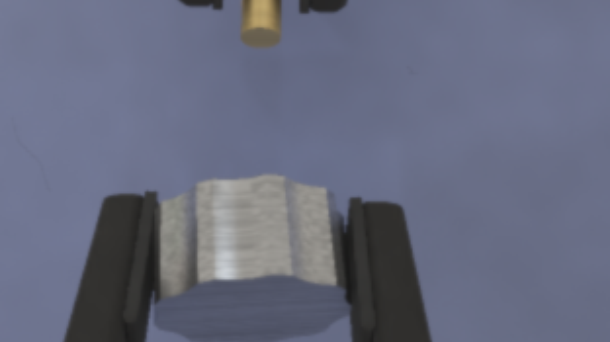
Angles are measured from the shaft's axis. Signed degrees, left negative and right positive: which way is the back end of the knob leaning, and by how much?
+4.7°
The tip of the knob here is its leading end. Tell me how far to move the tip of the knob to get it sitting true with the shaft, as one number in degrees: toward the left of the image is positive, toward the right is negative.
-4.7°
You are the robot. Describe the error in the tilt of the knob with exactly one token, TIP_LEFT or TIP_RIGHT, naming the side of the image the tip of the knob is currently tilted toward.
TIP_LEFT
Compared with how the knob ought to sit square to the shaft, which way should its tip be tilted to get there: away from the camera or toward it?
Toward it
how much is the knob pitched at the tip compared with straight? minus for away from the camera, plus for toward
-5.7°
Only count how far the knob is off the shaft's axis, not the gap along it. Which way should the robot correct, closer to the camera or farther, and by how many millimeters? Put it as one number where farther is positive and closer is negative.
-4.1 mm
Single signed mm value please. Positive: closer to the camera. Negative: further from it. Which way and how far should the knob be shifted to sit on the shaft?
4.1
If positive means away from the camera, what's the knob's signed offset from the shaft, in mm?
+4.1 mm
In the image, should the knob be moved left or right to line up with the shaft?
Right
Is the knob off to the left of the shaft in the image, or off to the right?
It's off to the left.
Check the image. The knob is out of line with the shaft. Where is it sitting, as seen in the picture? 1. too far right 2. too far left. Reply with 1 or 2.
2
